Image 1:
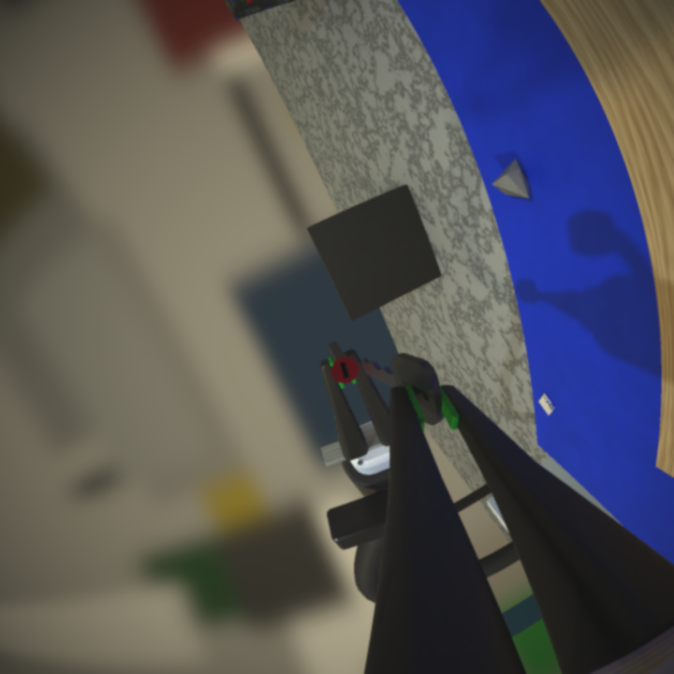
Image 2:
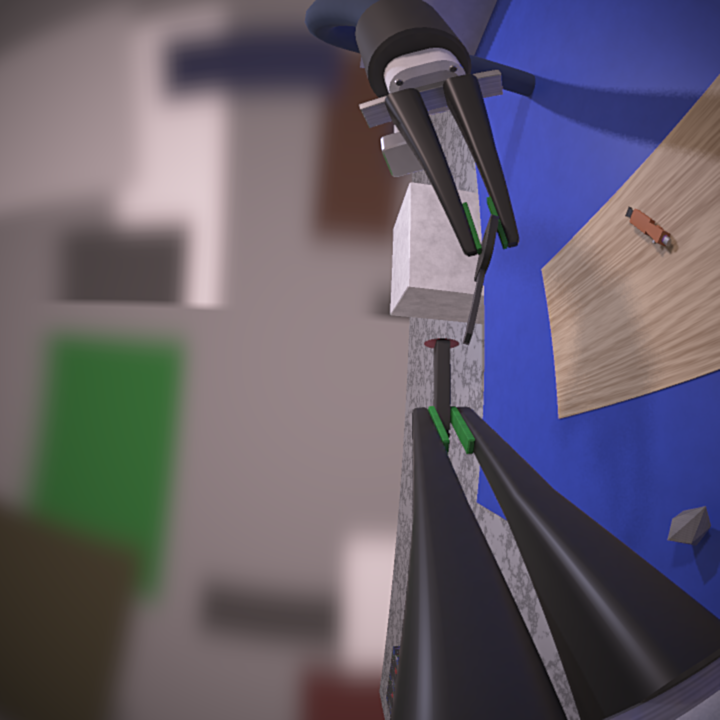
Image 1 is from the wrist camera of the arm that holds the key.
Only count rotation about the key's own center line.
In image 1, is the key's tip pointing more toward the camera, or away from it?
Away

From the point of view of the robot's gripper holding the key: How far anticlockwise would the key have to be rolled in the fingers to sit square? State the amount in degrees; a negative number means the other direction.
-16

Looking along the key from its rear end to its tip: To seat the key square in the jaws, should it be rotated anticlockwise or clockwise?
Clockwise
